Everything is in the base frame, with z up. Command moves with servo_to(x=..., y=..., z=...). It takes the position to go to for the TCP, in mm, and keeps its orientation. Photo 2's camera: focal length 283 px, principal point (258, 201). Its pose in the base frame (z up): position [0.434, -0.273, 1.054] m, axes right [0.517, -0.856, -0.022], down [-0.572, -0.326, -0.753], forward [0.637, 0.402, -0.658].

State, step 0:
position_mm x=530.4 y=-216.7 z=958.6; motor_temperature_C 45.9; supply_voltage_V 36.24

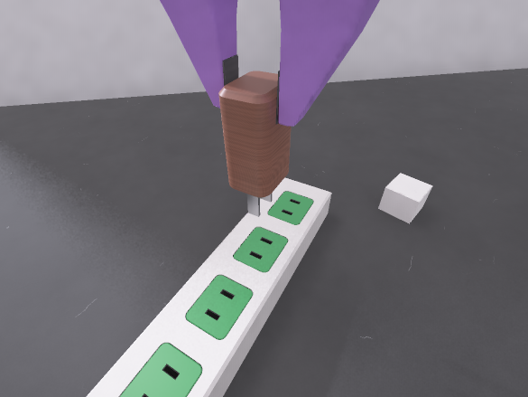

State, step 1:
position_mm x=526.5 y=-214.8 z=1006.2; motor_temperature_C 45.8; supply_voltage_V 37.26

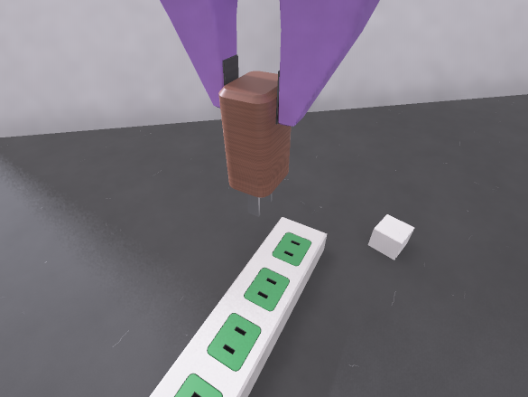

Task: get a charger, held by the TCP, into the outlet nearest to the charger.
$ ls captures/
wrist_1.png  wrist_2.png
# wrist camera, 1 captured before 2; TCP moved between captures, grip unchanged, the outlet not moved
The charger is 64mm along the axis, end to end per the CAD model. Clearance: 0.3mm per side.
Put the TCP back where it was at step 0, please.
servo_to(x=530.4, y=-216.7, z=958.6)
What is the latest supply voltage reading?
37.26 V
